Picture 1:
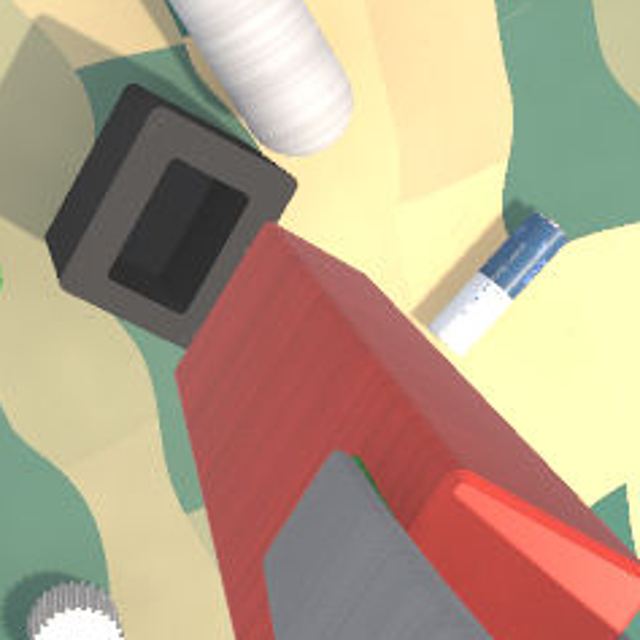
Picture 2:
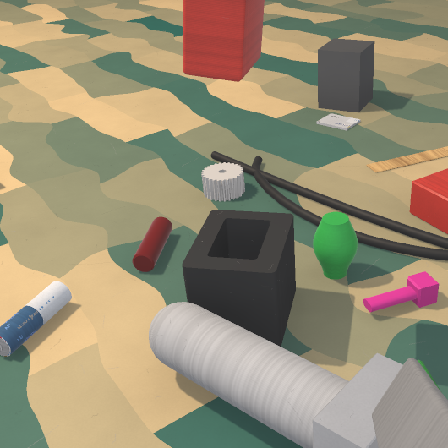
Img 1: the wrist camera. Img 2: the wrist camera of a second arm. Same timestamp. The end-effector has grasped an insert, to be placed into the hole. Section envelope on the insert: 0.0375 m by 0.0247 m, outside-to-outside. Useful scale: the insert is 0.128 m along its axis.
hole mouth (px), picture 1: (178, 237)
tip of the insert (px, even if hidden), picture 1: (270, 326)
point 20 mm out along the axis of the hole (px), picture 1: (193, 257)
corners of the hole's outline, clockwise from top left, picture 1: (172, 155), (251, 197), (184, 316), (105, 277)
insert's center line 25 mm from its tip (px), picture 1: (290, 364)
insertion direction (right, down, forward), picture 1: [-0.11, -0.26, 0.96]
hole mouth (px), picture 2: (240, 237)
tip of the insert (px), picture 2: (223, 65)
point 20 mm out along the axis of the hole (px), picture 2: (237, 202)
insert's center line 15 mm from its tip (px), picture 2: (224, 30)
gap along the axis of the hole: 89.0 mm
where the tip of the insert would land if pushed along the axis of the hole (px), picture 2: (239, 242)
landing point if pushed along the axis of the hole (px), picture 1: (185, 222)

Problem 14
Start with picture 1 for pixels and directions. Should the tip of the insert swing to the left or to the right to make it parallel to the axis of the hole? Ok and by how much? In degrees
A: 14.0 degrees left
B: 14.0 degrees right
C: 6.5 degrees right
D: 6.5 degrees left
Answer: D

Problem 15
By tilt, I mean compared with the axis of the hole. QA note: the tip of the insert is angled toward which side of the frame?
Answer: Right

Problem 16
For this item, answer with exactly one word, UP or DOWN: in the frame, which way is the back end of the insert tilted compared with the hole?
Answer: UP

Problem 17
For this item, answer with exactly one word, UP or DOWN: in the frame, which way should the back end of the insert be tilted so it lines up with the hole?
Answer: DOWN

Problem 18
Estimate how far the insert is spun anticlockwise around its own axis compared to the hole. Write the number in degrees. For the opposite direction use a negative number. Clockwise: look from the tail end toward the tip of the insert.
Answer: -1.3

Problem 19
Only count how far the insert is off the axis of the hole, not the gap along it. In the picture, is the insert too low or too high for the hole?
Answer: It's too high in the picture.

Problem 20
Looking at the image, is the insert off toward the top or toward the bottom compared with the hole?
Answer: It's off toward the top of the image.

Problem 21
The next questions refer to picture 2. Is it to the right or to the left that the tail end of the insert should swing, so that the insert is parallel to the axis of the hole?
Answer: left
